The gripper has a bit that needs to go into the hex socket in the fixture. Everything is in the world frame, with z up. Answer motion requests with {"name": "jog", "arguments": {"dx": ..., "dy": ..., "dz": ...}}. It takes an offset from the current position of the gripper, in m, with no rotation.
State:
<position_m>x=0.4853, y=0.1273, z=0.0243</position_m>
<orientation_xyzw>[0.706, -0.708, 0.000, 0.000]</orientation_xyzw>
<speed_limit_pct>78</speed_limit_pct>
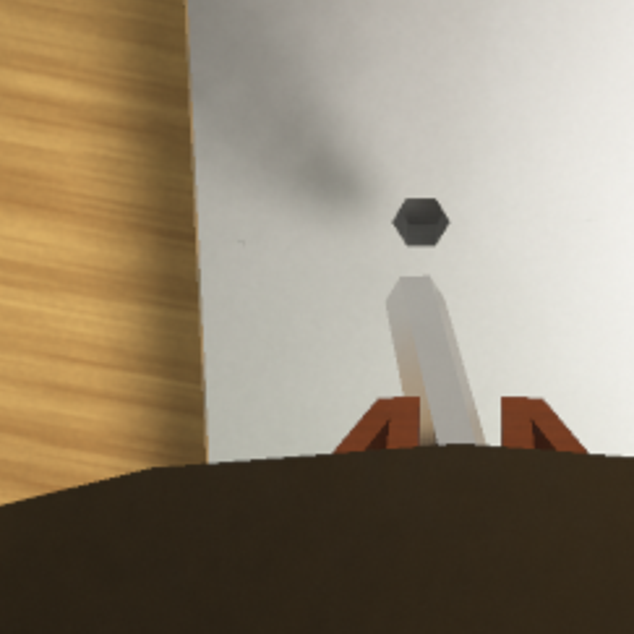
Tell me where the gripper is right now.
x=0.4853, y=0.1273, z=0.0243
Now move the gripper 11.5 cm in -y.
{"name": "jog", "arguments": {"dx": 0.0000, "dy": -0.1150, "dz": 0.0000}}
